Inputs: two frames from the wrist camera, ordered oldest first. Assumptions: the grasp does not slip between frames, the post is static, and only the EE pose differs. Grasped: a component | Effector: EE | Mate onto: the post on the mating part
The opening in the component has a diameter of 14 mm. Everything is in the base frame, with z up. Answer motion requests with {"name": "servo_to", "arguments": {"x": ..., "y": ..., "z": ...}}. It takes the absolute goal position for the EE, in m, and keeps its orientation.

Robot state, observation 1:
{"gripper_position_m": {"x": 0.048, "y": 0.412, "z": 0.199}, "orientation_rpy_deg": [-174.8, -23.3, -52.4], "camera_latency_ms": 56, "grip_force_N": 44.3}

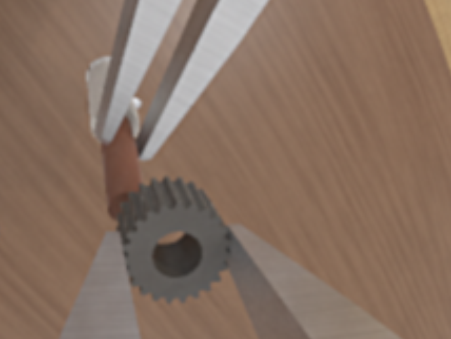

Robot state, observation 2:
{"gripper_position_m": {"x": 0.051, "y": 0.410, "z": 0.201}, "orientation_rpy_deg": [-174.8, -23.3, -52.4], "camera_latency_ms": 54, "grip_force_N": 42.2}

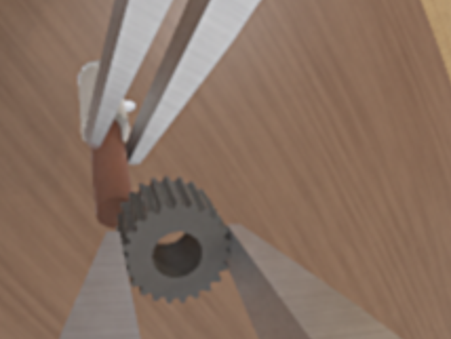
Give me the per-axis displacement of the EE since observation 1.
{"x": 0.003, "y": -0.002, "z": 0.002}
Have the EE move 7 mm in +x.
{"name": "servo_to", "arguments": {"x": 0.058, "y": 0.410, "z": 0.201}}
